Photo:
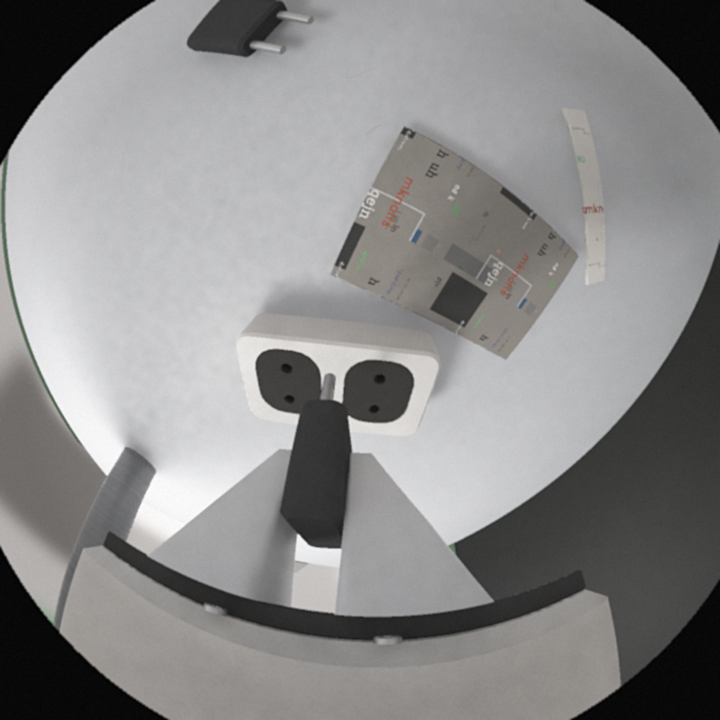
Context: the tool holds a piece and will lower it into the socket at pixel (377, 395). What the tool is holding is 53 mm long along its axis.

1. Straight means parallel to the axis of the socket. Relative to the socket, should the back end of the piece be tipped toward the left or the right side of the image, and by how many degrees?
Toward the left side, 3 degrees
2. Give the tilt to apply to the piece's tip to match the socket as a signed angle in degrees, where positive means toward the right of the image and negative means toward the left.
+3°
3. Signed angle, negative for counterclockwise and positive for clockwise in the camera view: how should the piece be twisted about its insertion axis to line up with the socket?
8°
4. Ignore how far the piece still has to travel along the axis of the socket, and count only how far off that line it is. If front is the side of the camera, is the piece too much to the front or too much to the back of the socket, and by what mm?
Too much to the front, 12.6 mm.
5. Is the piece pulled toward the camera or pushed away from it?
pulled
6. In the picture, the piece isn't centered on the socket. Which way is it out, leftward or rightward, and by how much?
Leftward, 18.3 mm
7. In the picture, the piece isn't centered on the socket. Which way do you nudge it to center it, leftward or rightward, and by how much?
Rightward, 18.3 mm
